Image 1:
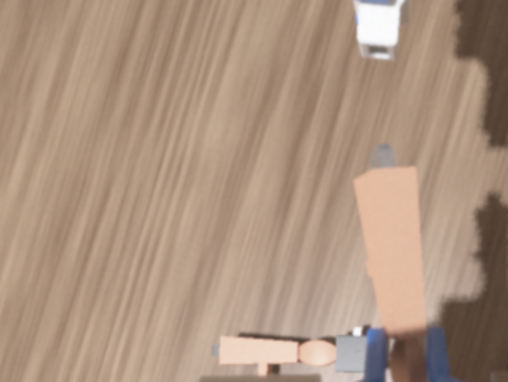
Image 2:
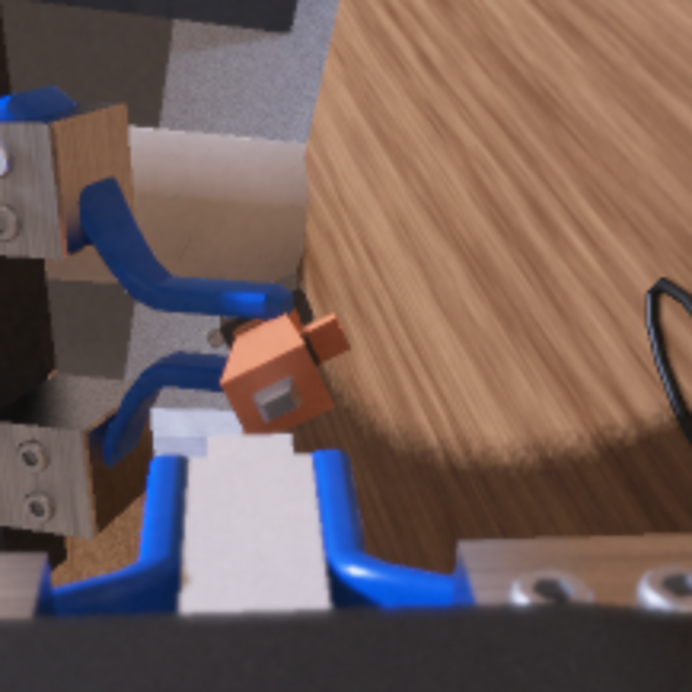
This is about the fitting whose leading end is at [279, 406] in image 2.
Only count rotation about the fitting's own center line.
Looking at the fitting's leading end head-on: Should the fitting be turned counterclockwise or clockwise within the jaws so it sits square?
Clockwise
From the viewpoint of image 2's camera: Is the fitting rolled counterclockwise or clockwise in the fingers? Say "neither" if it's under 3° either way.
Counterclockwise
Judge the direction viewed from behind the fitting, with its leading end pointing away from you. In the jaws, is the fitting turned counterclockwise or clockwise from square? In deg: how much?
Clockwise, 24°
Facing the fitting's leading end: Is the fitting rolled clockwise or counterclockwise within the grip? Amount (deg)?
Counterclockwise, 24°
